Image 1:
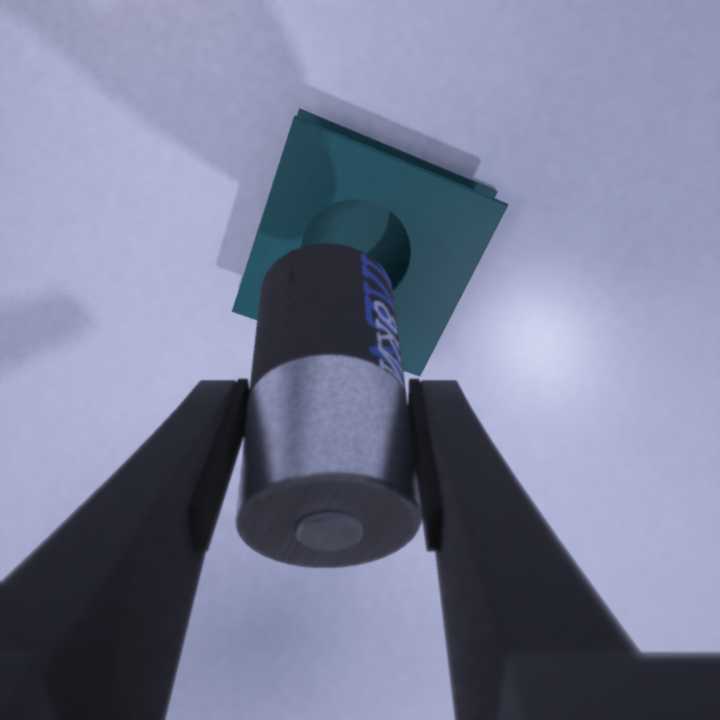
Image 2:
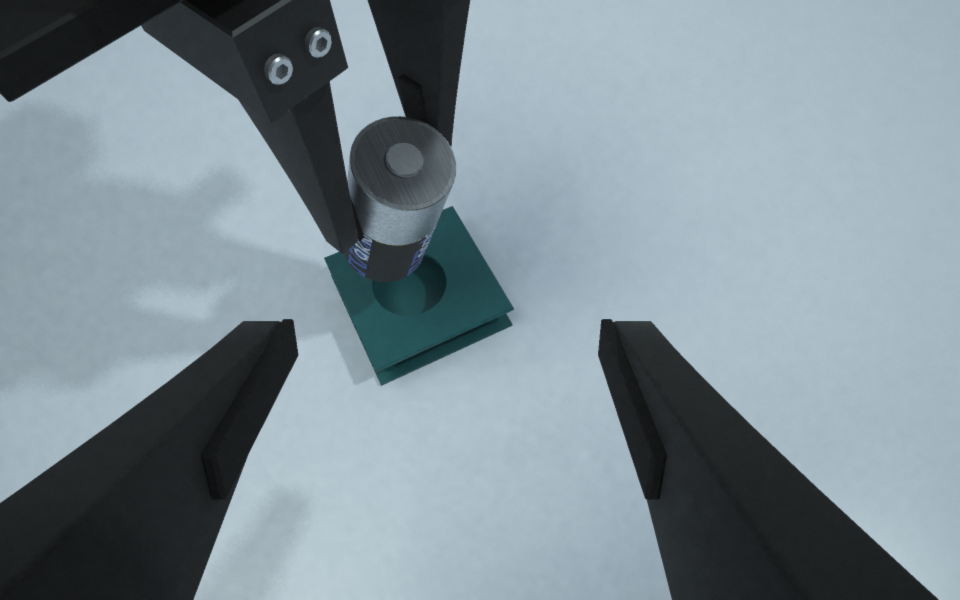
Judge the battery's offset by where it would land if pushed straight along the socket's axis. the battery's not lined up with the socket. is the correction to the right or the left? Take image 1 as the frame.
to the right

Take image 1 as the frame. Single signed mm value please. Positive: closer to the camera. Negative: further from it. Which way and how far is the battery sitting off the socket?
1.2

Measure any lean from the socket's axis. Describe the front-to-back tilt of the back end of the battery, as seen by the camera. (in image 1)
Leaning away from the camera

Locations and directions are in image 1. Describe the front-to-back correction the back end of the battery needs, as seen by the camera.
Leaning toward the camera

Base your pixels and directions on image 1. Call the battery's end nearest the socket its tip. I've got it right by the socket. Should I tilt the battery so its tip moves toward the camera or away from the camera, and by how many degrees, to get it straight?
Tip away from the camera, 16°

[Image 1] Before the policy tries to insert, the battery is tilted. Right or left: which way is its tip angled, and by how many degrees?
Left, 4 degrees

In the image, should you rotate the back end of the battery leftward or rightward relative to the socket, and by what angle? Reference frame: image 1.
Leftward, 4°
